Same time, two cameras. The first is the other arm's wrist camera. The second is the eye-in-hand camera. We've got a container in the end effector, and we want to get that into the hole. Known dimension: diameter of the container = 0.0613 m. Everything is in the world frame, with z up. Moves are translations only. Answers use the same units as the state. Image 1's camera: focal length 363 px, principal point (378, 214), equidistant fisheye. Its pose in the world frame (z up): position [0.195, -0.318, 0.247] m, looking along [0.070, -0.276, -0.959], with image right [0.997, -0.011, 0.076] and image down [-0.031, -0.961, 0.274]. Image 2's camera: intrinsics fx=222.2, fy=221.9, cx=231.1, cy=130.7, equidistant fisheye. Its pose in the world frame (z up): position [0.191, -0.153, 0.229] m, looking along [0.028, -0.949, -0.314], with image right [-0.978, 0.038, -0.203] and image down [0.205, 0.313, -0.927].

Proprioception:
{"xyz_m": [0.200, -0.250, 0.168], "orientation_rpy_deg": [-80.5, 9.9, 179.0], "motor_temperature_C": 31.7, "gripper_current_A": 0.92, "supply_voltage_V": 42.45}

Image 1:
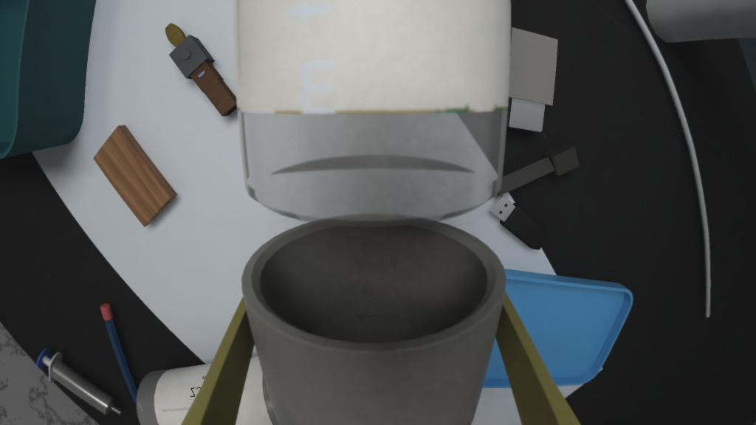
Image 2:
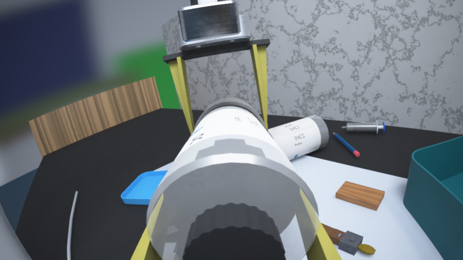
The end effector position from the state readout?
[0.200, -0.250, 0.168]
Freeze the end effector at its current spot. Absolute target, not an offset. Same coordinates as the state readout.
[0.200, -0.250, 0.168]
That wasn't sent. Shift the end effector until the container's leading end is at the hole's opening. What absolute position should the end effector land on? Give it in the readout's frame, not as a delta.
[0.200, -0.275, 0.160]
